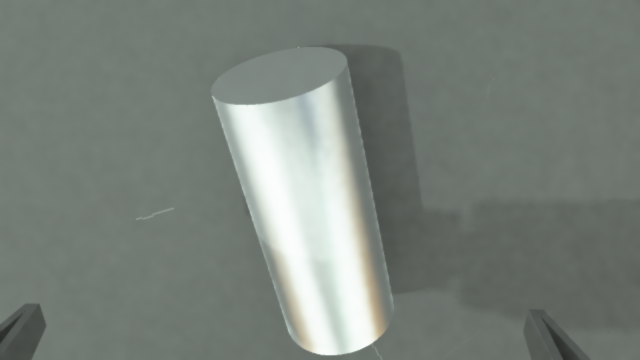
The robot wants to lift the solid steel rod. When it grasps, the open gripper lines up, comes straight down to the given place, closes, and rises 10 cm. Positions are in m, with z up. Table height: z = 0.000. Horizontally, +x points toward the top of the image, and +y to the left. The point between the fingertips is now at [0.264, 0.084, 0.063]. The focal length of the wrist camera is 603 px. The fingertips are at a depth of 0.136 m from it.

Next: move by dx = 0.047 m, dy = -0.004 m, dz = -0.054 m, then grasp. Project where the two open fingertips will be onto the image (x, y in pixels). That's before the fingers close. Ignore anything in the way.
[98, 36] and [515, 38]

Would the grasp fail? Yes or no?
Yes

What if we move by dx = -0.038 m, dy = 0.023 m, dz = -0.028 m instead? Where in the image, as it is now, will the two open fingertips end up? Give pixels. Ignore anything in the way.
[34, 341] and [398, 345]

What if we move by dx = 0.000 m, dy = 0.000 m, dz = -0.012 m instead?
[62, 280] and [512, 285]

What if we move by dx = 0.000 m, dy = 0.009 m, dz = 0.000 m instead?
[3, 314] and [485, 319]
